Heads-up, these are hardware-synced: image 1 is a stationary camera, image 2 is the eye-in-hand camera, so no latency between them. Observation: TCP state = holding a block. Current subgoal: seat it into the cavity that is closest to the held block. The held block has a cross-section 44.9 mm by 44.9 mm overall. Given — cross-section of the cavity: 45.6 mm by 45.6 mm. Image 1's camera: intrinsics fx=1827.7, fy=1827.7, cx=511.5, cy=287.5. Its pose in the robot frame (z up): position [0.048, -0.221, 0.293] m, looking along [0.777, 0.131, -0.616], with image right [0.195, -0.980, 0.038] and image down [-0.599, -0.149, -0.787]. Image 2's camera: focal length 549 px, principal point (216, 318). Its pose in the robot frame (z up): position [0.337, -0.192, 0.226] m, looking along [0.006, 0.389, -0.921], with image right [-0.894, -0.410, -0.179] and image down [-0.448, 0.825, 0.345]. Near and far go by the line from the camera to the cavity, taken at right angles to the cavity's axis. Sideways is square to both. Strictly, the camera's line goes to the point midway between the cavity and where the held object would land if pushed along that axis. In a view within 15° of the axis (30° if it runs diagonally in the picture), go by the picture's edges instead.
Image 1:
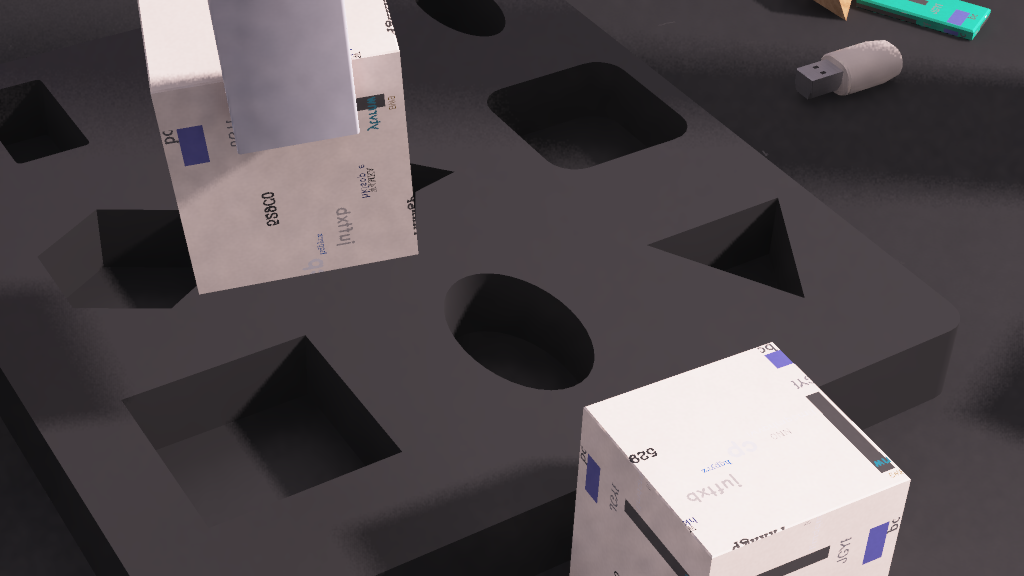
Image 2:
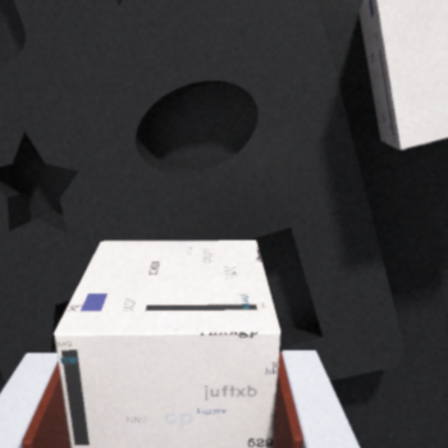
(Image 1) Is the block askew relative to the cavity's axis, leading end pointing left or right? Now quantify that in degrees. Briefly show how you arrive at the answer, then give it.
Leading end at (293, 195)
10 mm back along its center line: (288, 162)
If it were straight, that would be at (291, 155)
The difference has a component of 4.2 px left
At about 4.88 px/mm, that's 4.2 / 4.88 = 0.9 mm
Its rear end leans asin(0.9 / 10) = 5° that way, so its leading end points right
So: right, 5 deg

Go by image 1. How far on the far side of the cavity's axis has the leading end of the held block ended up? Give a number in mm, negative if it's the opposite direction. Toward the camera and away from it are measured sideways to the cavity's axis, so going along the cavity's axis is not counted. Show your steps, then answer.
Image 1: leading end at (293, 195), cavity at (260, 425)
Image 2: leading end at (180, 310), cavity at (251, 299)
Let g be the gap along the axis, d the offset away from image 1's camera, and s the offset to the right in image 1
s ≈ 9.8 mm
In image 1 it looks 47.7 mm out along the axis: 0.74 g + 0.67 d - 0.01 s = 47.7
In image 2 it looks -19.0 mm across the axis (right is positive): -0.97 d - 0.22 s = -19.0
Solving: g = 48.9 mm, d = 17.4 mm
So: 17.4

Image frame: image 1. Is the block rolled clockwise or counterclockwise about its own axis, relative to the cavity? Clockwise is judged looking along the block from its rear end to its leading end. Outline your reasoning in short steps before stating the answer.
Across its leading end, its midline runs from (187, 214) to (398, 176)
Matched to the cavity, that would run from (197, 239) to (386, 152)
So it's rolled about 19° clockwise
So: clockwise

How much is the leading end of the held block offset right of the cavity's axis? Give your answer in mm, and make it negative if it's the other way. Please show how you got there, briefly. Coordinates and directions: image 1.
Leading end at (293, 195), cavity at (260, 425)
Gap along the axis ≈ 48.9 mm
Pushed straight in, it lands at (301, 371)
Its miss has a component of 44.2 px right
Scale that way ≈ 4.53 px/mm
Offset = 44.2 / 4.53 = 9.8 mm
So: 9.8

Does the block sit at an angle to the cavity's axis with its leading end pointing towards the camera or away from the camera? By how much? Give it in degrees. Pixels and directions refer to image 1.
away, 12 deg
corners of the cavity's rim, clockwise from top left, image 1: (121, 399), (305, 335), (402, 451), (208, 528)
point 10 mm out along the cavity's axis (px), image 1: (257, 391)
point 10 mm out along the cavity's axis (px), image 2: (248, 307)
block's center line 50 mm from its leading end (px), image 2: (173, 405)
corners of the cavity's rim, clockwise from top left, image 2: (178, 260), (290, 227), (323, 337), (215, 362)
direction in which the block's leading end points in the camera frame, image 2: [-0.02, -0.45, 0.89]
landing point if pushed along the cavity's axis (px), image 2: (210, 268)
